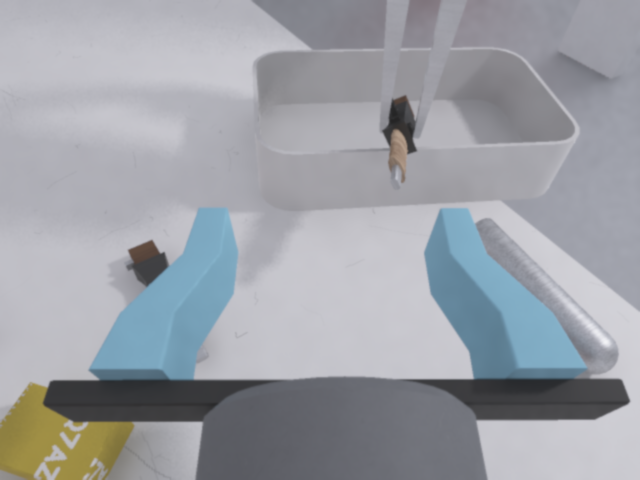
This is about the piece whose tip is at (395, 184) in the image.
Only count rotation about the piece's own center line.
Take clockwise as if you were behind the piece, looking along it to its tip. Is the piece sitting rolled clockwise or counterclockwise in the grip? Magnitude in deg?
32° clockwise
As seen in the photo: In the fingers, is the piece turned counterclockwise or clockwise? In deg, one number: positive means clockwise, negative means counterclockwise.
-32
